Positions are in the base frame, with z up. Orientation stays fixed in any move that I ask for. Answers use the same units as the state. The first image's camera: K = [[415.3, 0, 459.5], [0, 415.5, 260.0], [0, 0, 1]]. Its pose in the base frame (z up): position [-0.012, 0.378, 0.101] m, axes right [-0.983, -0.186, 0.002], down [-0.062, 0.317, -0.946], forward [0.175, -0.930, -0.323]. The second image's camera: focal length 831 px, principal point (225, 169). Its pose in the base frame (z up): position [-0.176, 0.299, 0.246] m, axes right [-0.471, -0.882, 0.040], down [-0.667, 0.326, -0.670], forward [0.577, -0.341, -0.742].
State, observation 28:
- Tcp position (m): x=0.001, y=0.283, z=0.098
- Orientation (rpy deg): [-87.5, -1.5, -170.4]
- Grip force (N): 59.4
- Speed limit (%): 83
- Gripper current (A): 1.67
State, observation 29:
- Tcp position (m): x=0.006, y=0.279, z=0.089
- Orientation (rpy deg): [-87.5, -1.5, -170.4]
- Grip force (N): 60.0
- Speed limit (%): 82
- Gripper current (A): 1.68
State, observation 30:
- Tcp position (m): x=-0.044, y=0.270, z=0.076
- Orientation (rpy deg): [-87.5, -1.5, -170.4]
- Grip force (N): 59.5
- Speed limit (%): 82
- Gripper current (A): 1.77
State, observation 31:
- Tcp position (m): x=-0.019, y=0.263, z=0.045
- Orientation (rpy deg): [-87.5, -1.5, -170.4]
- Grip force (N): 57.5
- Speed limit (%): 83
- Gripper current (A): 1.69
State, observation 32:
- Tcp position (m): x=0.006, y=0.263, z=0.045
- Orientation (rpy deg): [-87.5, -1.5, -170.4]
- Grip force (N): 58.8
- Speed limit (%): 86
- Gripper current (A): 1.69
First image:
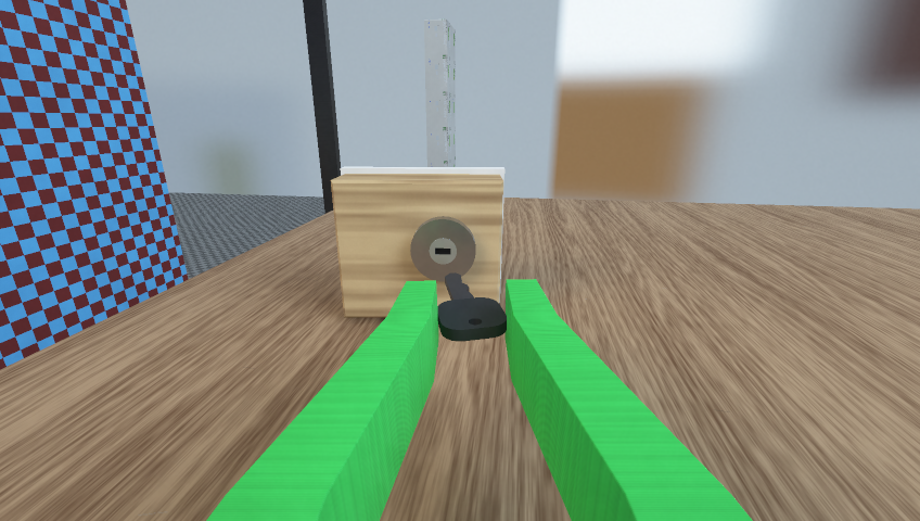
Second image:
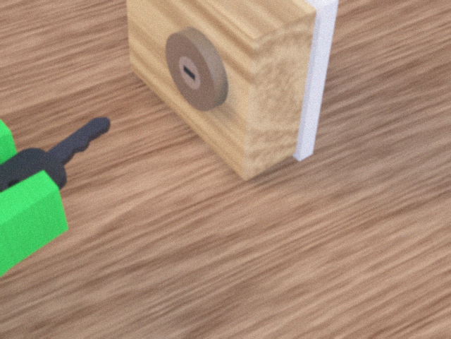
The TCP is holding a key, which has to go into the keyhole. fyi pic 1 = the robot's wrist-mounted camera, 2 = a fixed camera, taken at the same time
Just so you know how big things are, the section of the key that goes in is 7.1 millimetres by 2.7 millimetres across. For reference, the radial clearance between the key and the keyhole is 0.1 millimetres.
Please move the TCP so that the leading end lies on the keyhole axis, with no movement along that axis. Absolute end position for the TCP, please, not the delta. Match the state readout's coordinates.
x=0.012, y=0.264, z=0.043
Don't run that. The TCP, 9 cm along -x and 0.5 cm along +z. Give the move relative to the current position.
x=-0.090, y=0.000, z=0.005
